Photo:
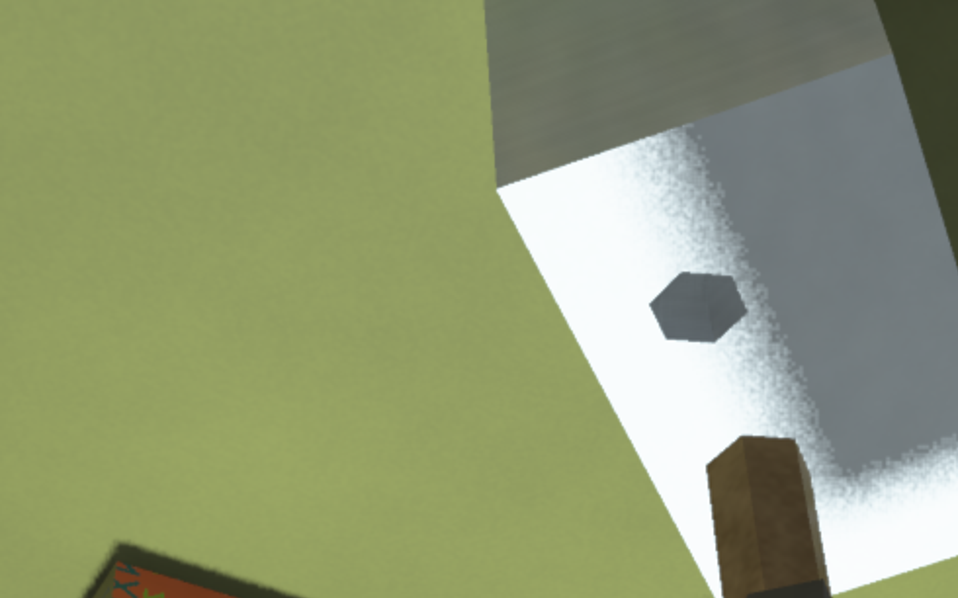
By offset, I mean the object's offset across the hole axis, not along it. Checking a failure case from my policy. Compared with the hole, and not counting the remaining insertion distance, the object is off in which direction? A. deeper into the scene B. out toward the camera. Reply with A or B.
B
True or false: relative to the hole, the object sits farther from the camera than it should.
False
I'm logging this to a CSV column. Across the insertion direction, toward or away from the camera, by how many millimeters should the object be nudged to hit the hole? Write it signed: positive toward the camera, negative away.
-10.7
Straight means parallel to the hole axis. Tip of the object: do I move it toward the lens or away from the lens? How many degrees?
Away from the lens, 2°
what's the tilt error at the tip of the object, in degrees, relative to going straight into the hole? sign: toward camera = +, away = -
+2°
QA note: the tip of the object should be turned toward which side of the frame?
Left
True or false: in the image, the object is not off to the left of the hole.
True
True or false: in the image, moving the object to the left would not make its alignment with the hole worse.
True
